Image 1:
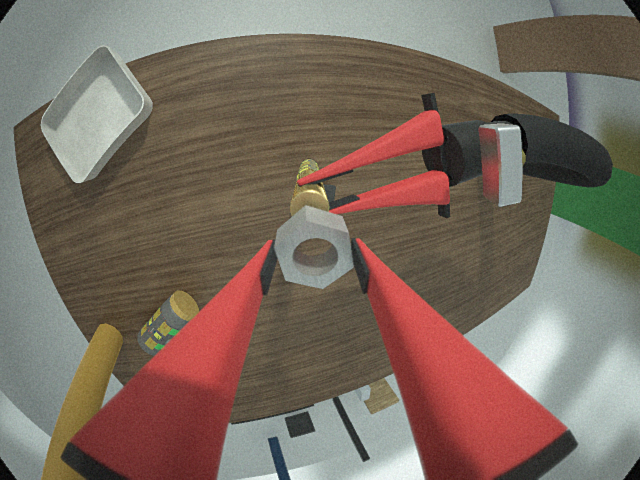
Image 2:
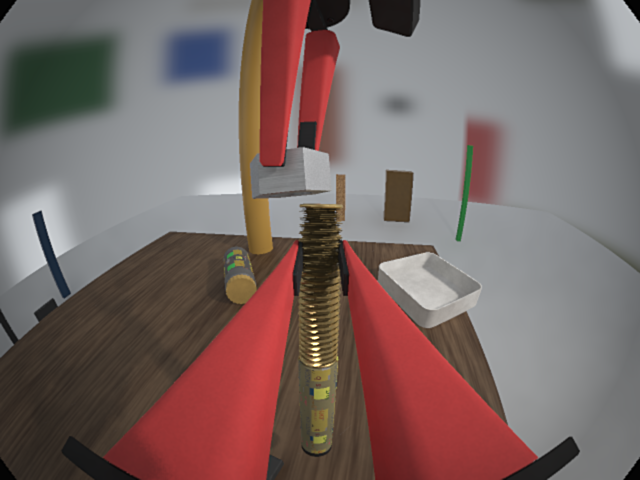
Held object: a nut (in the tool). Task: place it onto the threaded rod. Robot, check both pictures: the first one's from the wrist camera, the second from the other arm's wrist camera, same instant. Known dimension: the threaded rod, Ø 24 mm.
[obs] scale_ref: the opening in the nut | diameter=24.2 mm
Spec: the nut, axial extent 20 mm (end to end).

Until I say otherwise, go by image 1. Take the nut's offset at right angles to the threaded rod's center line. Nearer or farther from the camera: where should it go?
nearer
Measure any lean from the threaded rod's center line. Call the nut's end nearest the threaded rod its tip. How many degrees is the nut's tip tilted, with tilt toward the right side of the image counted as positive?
-2°
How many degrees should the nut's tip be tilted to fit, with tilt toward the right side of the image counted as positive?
2°
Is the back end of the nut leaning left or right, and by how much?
Right, 2°
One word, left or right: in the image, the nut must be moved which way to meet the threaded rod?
left
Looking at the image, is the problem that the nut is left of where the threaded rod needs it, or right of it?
It's right of it.
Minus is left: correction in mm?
-1.5 mm
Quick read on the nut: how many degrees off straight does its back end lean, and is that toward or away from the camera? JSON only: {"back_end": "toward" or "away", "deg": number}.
{"back_end": "away", "deg": 5}
